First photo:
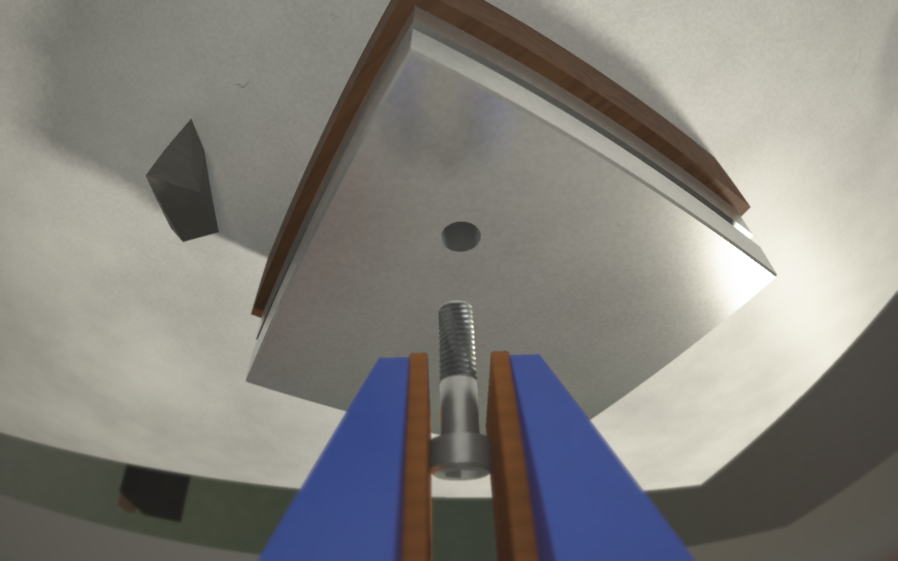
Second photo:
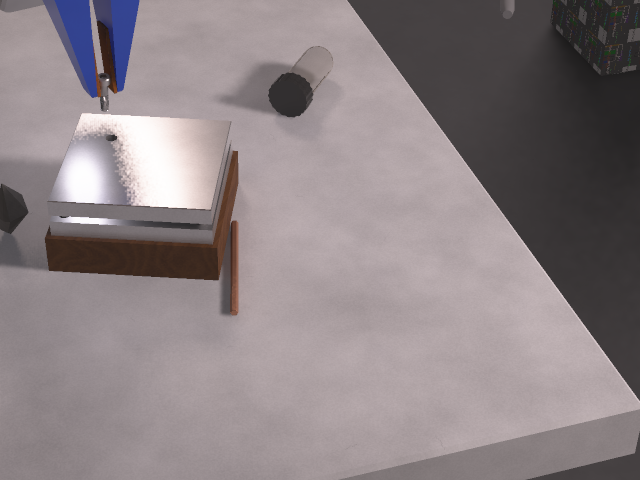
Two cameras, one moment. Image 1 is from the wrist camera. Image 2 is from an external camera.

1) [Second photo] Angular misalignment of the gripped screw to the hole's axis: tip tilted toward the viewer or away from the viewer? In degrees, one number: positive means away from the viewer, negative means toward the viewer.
8
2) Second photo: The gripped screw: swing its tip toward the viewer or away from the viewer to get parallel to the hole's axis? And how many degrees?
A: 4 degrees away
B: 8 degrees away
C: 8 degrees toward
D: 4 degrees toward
C
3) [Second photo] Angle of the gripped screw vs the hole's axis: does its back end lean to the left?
no
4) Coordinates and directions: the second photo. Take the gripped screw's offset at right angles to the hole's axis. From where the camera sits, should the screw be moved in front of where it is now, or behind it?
in front
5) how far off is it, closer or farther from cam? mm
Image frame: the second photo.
farther, 2 mm
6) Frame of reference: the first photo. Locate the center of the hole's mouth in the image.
(460, 237)
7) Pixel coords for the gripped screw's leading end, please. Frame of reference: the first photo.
(455, 309)
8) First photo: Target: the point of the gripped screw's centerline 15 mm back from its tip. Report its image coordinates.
(460, 436)
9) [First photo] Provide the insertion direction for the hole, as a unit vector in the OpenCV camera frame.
[-0.03, -0.71, 0.70]
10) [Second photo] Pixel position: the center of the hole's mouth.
(111, 137)
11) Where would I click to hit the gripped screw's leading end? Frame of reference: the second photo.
(104, 109)
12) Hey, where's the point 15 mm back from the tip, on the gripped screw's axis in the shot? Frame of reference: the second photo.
(103, 83)
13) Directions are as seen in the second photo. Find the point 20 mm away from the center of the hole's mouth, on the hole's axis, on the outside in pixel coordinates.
(108, 100)
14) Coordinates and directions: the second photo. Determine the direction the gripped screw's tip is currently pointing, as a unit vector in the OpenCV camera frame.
[-0.08, 0.70, 0.71]
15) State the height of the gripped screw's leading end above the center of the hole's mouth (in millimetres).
15 mm
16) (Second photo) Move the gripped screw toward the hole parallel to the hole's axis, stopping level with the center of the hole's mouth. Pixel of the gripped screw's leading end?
(107, 136)
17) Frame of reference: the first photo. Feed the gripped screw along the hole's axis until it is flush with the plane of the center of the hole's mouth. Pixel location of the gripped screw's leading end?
(451, 225)
